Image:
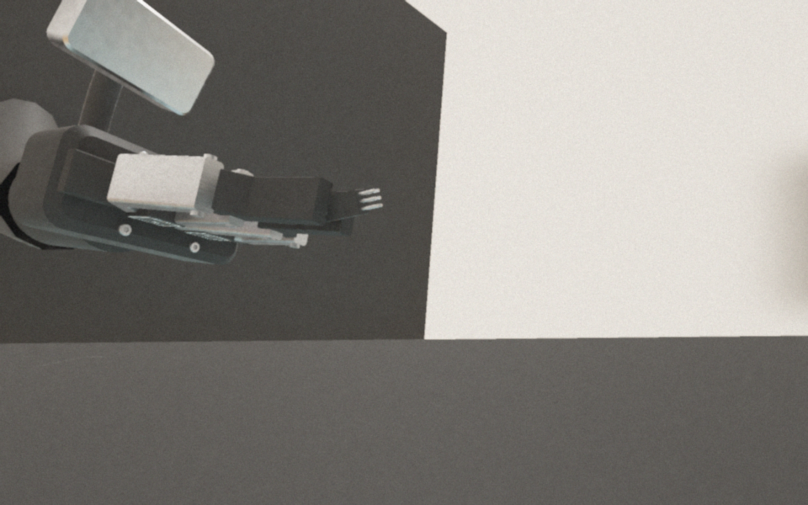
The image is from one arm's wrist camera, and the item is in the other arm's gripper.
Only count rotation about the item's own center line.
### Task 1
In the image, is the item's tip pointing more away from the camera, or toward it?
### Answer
toward
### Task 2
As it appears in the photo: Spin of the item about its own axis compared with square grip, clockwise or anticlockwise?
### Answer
anticlockwise
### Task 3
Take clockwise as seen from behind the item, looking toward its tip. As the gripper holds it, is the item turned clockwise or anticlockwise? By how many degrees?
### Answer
21 degrees clockwise
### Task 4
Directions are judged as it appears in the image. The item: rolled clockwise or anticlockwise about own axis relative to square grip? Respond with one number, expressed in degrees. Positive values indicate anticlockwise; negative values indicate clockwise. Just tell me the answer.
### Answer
21
